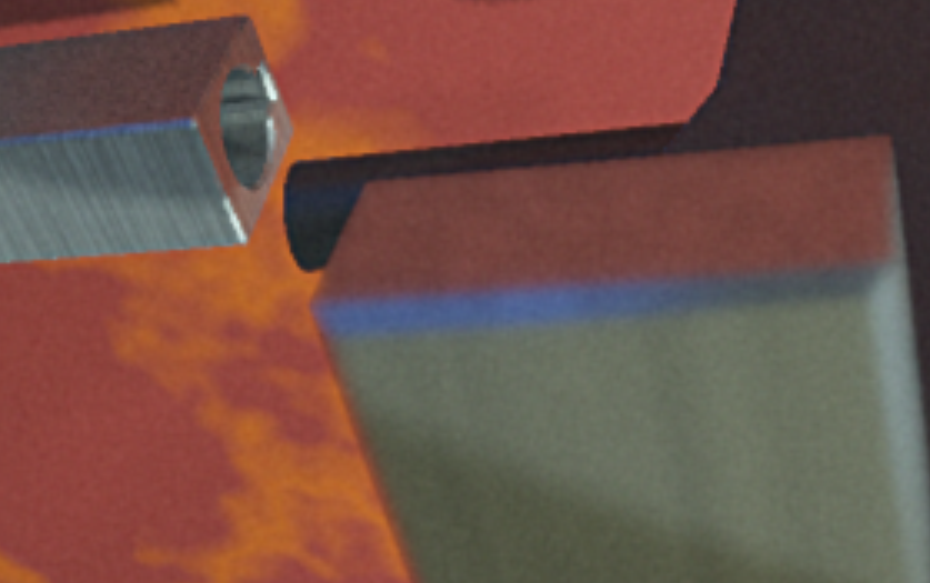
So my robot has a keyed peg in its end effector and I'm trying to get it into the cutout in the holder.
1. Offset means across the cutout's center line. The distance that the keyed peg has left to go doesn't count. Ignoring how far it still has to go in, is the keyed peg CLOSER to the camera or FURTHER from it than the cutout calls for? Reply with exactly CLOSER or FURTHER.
CLOSER
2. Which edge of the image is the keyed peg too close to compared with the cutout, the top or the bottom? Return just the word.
bottom
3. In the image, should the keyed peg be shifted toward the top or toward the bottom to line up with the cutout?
Toward the top
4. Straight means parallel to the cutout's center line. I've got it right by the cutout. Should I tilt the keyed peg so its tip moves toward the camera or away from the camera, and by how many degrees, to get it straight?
Tip away from the camera, 3°
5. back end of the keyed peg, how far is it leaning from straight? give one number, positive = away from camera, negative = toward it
+3°
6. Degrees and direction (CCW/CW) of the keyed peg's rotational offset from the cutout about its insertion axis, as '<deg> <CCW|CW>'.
8 CW
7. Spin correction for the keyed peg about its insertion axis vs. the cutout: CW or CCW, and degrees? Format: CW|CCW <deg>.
CCW 8
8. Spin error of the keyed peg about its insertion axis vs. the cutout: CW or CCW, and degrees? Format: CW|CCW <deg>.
CW 8
